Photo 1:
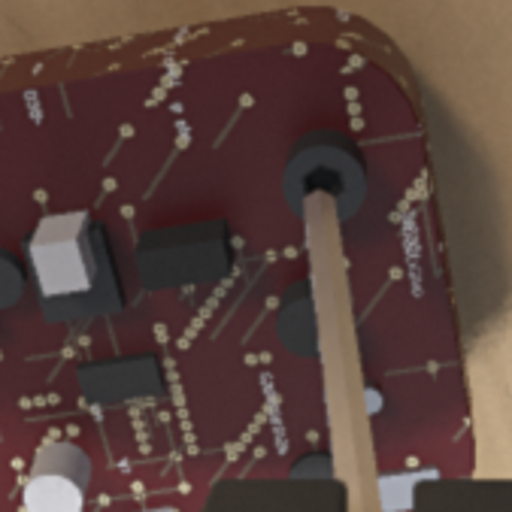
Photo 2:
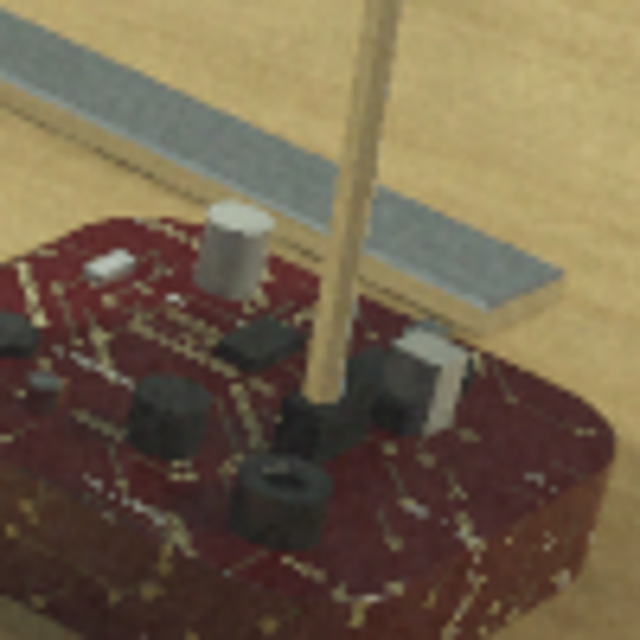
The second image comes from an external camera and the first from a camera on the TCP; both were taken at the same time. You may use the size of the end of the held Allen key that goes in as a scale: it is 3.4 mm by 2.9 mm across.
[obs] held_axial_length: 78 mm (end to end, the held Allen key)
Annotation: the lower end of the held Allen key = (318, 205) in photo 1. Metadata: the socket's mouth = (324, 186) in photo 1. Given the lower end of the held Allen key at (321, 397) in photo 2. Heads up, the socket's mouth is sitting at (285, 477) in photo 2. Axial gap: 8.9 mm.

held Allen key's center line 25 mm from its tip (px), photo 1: (335, 323)
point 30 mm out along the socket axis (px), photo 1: (312, 314)
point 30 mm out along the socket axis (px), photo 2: (361, 170)
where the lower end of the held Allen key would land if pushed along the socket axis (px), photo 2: (299, 485)
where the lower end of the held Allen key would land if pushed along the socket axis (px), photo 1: (322, 171)
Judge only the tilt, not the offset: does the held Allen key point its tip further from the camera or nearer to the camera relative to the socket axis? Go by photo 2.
further
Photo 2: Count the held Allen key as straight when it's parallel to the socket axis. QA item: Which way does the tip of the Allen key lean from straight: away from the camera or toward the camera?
The tip leans 3° away from the camera.
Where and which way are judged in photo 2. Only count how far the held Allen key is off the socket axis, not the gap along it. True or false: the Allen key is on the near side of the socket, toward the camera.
True
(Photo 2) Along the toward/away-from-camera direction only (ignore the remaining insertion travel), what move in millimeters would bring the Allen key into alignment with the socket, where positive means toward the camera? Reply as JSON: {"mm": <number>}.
{"mm": -0.8}
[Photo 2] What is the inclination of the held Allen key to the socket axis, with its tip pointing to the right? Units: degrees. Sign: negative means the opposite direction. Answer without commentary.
4
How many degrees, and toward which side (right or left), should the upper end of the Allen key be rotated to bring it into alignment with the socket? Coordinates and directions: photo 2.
4° to the right
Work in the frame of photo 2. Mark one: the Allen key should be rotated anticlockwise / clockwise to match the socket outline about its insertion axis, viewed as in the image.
anticlockwise
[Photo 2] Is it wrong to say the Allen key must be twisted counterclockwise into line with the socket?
No
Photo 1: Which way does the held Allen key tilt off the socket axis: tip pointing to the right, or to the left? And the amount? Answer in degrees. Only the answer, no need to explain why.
5° left
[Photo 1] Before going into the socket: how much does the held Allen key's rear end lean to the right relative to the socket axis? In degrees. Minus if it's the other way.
5
